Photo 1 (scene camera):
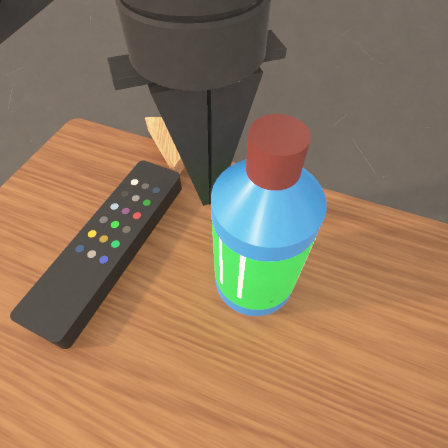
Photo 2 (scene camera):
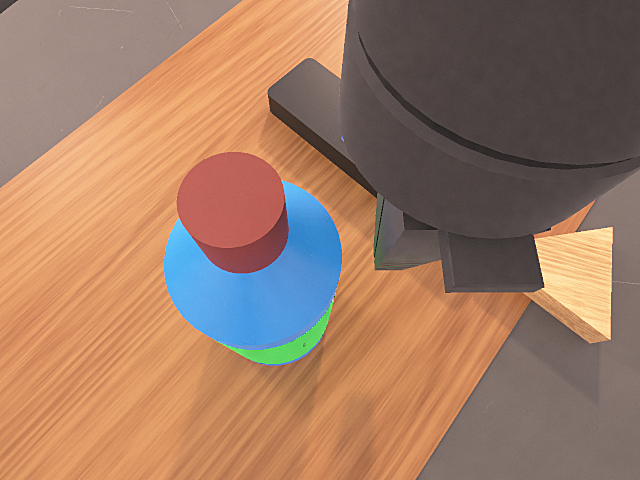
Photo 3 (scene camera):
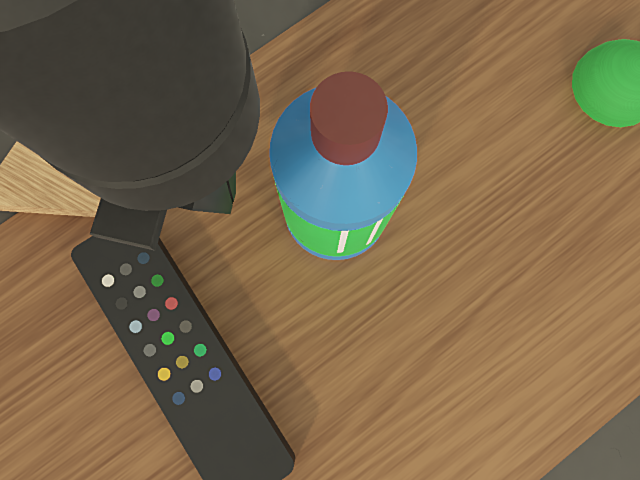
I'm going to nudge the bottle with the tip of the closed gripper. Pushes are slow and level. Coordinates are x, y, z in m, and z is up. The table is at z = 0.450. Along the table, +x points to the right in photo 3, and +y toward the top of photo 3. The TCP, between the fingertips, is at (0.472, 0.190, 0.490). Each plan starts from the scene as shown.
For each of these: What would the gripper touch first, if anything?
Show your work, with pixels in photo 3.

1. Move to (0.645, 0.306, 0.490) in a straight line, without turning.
Path of the gripper's tip: (221, 201) to (515, 14)
Height above the table: 0.040 m to 0.040 m
After 0.025 m, a finger hits the bottle at (272, 136).
Answer: The bottle

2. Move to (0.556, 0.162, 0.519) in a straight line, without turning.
Path of the gripper's tip: (221, 201) to (378, 240)
Height above the table: 0.040 m to 0.069 m
After 0.019 m, a finger hits the bottle at (271, 142).
Answer: The bottle

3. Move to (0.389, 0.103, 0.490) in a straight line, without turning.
Path of the gripper's tip: (221, 201) to (60, 359)
Height above the table: 0.040 m to 0.040 m
Nothing is in the way.
Answer: Nothing

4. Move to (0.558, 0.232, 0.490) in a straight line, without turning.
Path of the gripper's tip: (221, 201) to (373, 131)
Height above the table: 0.040 m to 0.040 m
After 0.022 m, a finger hits the bottle at (274, 130).
Answer: The bottle
